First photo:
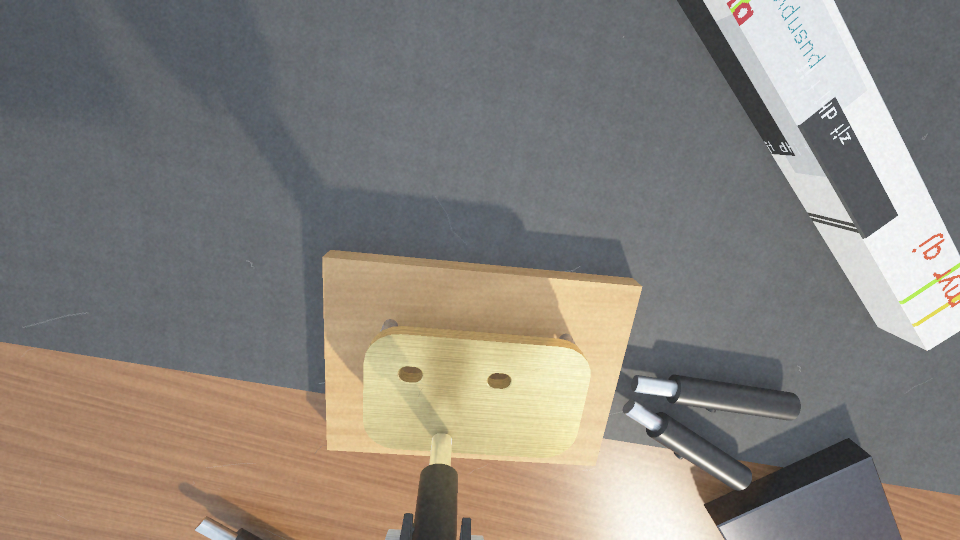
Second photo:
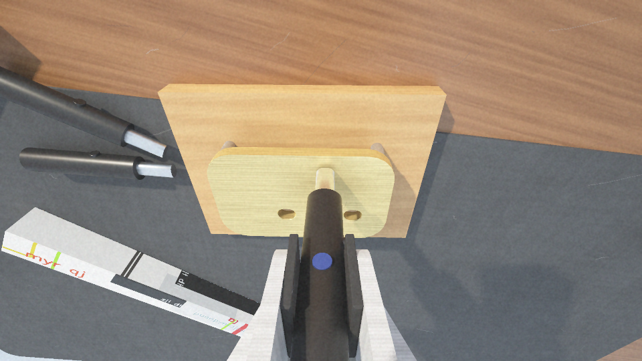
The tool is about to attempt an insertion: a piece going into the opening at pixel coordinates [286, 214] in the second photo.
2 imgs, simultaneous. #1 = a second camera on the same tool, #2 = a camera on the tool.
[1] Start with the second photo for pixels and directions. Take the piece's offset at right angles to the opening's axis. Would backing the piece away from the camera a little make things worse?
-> No
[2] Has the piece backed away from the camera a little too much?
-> No
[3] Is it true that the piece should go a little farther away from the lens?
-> Yes
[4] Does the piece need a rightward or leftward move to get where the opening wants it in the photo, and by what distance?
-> Leftward, 13 mm
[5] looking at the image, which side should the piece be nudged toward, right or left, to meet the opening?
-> left
